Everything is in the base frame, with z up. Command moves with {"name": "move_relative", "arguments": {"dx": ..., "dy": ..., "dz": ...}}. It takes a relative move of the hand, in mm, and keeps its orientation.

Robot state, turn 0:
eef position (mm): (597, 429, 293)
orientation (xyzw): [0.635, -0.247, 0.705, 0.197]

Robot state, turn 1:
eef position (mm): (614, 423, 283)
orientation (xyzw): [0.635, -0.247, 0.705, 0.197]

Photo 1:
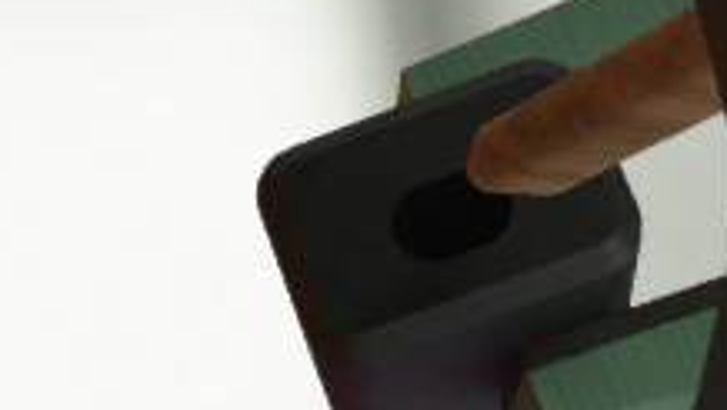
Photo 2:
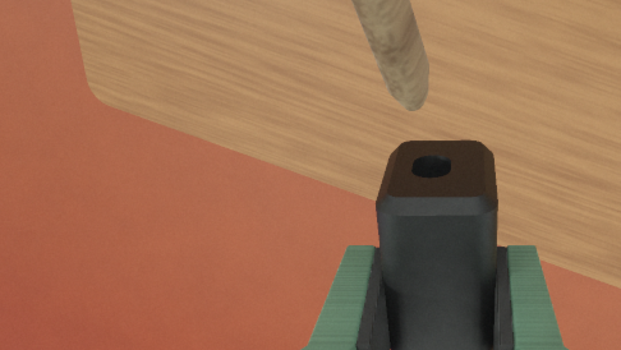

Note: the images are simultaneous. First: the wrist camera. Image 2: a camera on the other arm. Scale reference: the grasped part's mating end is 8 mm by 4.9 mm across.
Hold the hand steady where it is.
{"name": "move_relative", "arguments": {"dx": 0, "dy": 0, "dz": 0}}
